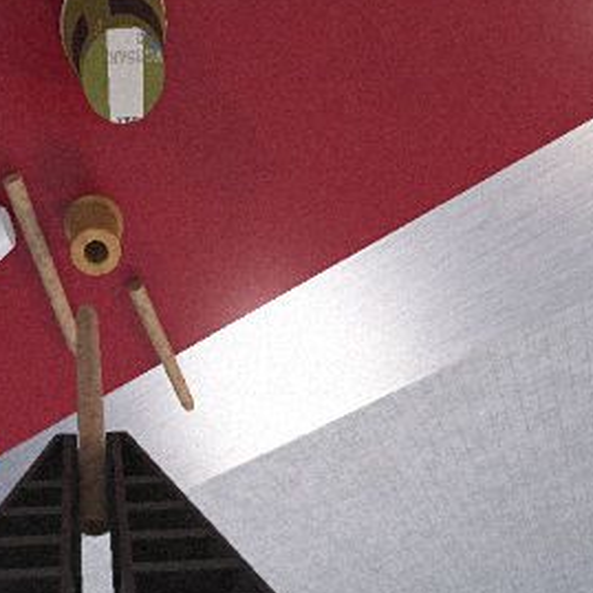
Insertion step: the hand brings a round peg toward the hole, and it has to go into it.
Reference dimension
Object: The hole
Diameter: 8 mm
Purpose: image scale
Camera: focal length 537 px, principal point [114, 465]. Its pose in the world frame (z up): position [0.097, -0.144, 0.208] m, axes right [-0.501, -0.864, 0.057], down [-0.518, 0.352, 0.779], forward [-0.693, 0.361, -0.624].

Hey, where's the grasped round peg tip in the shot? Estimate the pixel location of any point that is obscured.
[86, 309]

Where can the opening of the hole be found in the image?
[95, 253]

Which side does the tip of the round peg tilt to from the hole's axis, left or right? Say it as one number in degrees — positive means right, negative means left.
0

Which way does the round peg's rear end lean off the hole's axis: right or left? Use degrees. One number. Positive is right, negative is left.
0

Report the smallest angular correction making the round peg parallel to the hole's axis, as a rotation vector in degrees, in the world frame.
[0, 0, 0]

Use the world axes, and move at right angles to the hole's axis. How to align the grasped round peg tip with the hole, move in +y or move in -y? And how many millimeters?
-y, 2 mm

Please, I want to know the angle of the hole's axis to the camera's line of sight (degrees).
30 deg

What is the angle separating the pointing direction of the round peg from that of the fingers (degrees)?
1 deg

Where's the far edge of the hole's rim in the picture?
[96, 264]

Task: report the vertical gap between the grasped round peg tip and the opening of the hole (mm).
34 mm

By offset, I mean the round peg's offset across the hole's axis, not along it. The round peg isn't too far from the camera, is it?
No, it isn't.

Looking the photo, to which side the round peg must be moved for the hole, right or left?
Right

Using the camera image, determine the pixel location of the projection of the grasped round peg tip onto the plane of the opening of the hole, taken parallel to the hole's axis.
[83, 246]

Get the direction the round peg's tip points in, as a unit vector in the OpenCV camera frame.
[-0.06, -0.78, 0.62]
